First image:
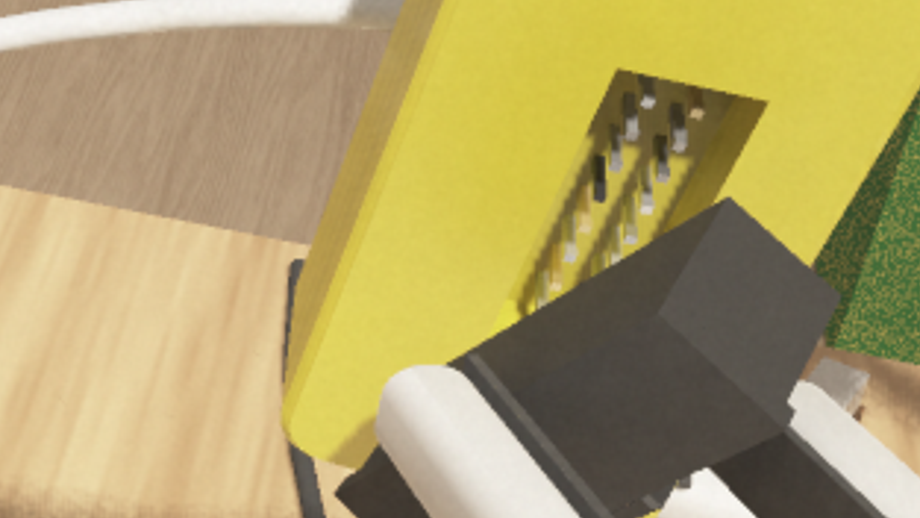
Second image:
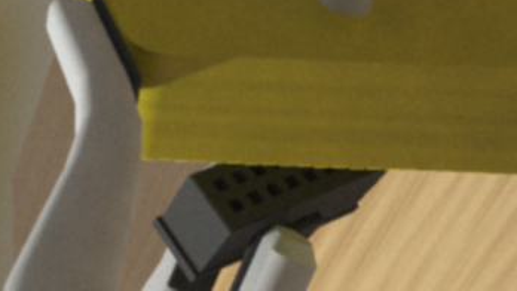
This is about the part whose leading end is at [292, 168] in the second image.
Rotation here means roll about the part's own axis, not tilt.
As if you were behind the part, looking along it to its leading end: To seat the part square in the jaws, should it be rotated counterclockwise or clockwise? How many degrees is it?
counterclockwise, 25 degrees
